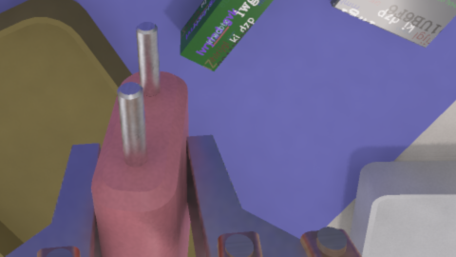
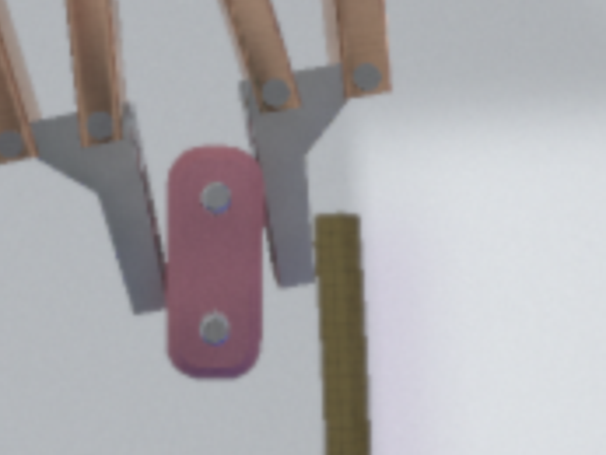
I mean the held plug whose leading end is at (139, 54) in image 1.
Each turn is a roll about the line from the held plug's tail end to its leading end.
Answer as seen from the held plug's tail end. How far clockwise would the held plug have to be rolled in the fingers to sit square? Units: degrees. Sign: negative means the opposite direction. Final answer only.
11
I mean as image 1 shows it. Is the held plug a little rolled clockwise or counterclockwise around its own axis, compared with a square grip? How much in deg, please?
clockwise, 11°
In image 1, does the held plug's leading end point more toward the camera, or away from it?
toward
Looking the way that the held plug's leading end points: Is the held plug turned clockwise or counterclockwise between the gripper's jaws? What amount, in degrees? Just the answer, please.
counterclockwise, 11°
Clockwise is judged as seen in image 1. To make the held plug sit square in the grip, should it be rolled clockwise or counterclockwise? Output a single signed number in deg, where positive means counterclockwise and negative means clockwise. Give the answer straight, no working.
11
